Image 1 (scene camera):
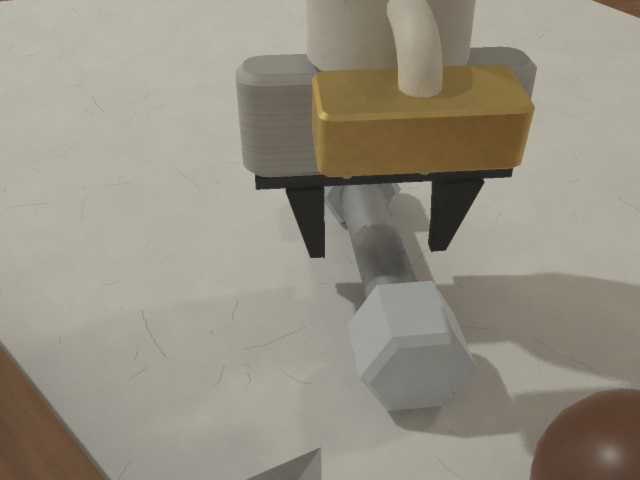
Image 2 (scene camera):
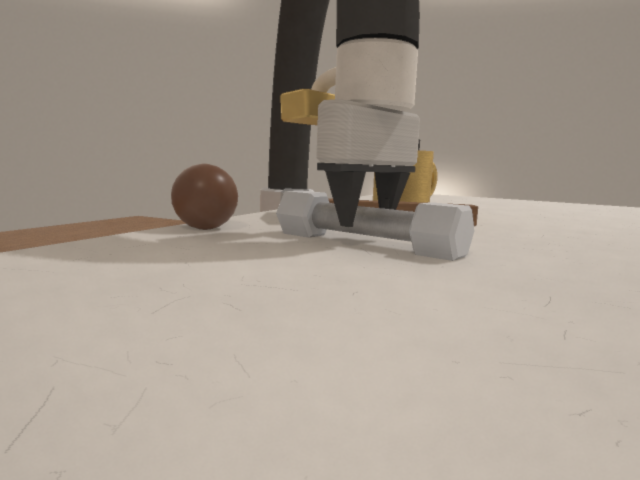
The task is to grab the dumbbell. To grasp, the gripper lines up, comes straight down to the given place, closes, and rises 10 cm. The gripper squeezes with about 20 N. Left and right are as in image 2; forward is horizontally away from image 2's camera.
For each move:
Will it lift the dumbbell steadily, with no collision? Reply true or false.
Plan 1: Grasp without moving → true
